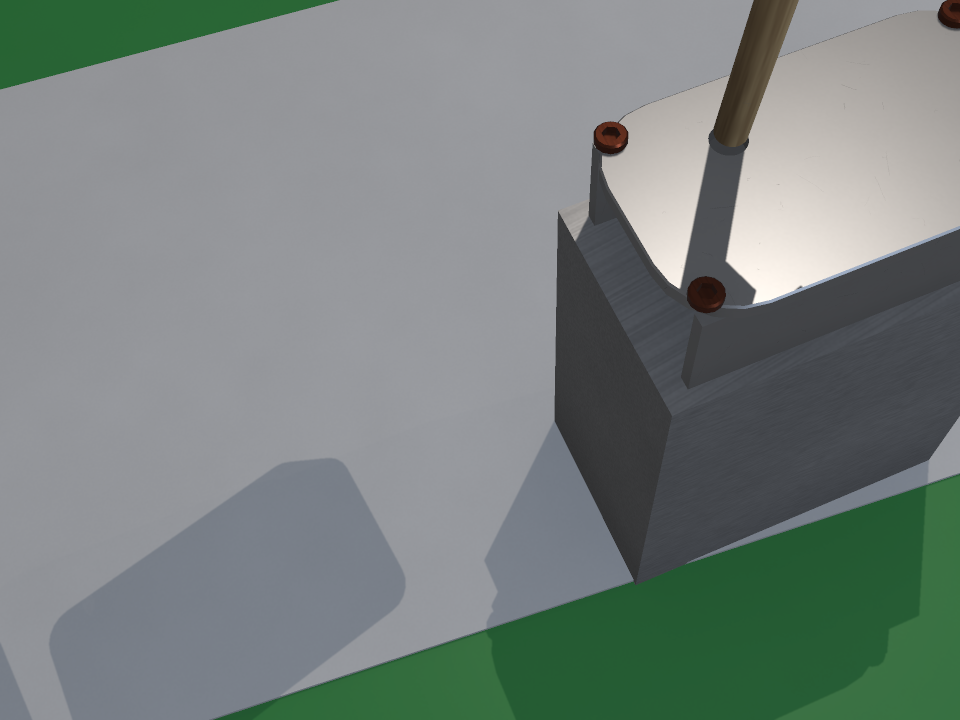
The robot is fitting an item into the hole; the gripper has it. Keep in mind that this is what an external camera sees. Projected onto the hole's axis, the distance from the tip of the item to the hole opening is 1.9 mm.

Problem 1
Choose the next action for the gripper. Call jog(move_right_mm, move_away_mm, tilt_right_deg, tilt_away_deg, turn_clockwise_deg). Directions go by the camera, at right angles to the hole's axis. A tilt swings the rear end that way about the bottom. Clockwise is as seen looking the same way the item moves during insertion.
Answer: jog(-0.1, -0.1, -4, 7, 0)
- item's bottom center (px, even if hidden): (730, 133)
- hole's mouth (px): (728, 139)
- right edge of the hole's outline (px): (748, 143)
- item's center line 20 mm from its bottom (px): (751, 70)
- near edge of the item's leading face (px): (727, 145)
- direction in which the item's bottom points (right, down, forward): [0.02, 0.36, 0.93]
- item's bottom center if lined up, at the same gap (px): (729, 133)
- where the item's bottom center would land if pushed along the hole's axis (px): (729, 139)
